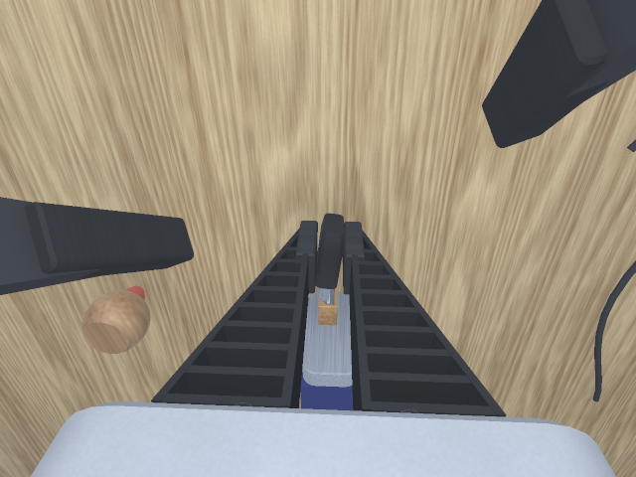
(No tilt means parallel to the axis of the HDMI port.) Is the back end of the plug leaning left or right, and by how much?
Right, 6°
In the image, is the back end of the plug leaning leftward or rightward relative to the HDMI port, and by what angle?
Rightward, 6°
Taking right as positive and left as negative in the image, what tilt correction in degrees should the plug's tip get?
6°
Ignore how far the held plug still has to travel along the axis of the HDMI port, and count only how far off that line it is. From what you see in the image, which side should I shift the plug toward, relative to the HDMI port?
The right
